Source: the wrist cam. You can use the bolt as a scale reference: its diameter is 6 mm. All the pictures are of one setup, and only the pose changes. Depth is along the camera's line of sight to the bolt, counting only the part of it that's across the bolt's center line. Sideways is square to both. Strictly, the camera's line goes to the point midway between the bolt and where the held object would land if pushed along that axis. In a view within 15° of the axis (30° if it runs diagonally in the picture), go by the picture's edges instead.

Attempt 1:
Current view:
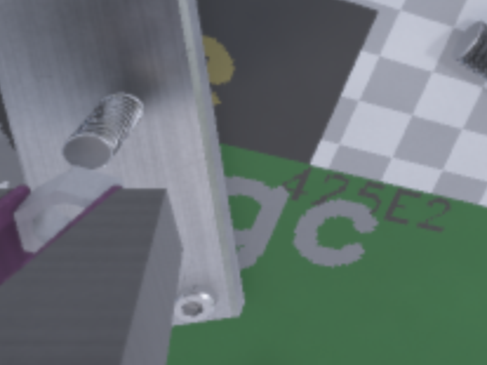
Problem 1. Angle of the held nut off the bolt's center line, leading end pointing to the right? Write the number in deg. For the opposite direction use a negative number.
0
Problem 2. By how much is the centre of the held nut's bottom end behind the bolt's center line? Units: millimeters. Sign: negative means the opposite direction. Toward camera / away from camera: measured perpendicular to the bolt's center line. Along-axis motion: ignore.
1.1
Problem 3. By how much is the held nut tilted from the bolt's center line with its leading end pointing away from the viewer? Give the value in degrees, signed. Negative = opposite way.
0

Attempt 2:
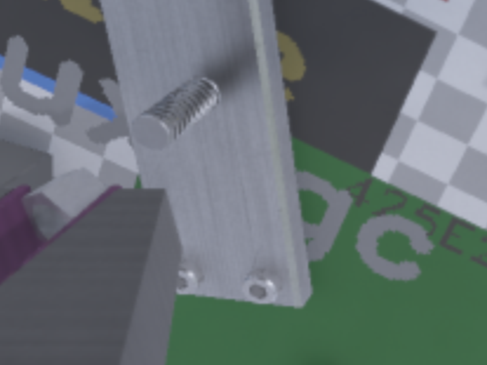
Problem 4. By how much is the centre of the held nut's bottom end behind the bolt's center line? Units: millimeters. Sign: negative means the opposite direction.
2.3
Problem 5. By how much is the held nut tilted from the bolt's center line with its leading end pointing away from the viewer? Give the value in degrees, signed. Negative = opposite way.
-12

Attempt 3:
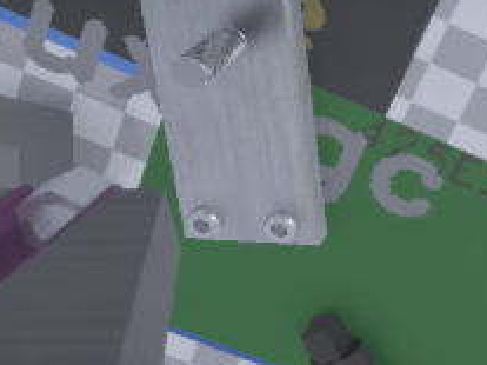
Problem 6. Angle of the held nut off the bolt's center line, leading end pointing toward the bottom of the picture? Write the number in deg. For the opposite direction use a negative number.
0
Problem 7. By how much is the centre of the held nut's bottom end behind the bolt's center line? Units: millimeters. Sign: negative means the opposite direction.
4.2
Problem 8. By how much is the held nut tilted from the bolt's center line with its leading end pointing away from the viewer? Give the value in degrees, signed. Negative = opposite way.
0

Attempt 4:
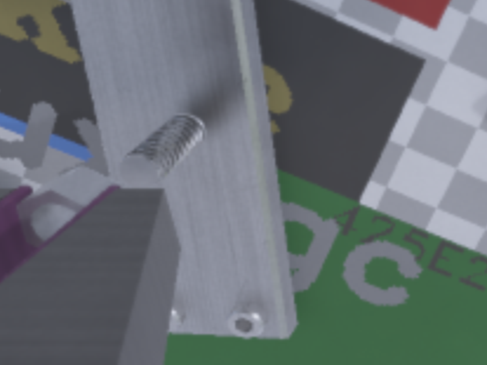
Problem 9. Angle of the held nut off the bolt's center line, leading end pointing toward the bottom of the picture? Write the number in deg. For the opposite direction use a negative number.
1
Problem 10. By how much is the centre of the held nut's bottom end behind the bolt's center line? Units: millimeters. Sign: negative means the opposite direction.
-1.2
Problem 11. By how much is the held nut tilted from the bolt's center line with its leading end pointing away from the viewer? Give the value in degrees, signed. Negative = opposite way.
0

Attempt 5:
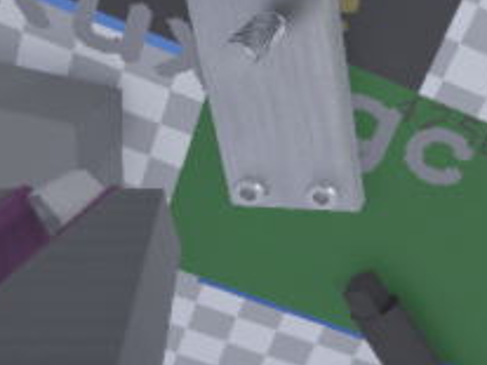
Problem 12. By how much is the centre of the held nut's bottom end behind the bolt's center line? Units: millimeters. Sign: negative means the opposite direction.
4.2
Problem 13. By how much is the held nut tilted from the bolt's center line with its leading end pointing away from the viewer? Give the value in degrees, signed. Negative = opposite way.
-22

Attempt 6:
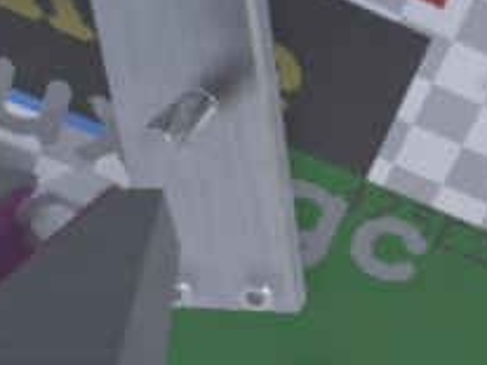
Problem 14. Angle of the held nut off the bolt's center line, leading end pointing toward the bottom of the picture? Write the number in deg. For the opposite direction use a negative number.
0
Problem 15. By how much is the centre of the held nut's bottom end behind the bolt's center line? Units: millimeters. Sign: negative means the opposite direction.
0.0
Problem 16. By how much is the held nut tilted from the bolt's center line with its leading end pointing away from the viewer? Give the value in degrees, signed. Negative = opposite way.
0

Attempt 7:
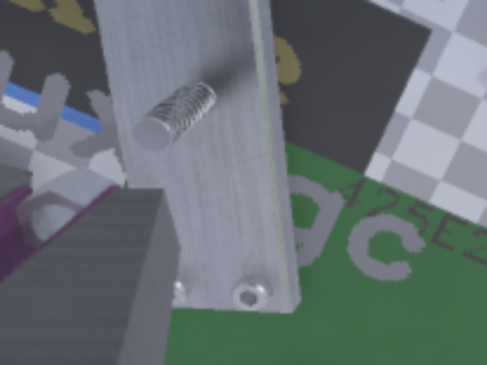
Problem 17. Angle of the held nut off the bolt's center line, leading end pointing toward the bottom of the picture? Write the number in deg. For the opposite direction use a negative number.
-2
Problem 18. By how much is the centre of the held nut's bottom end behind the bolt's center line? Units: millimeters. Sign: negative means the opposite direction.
1.3
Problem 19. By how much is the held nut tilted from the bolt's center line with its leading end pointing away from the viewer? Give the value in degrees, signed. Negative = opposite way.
-1

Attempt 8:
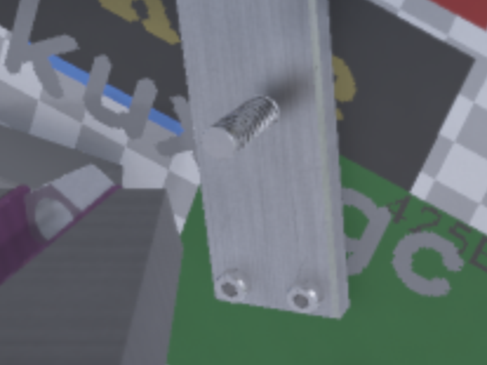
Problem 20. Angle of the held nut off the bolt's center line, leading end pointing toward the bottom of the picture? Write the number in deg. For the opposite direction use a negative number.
8
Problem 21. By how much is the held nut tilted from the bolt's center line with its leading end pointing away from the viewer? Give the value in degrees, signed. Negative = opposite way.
-4
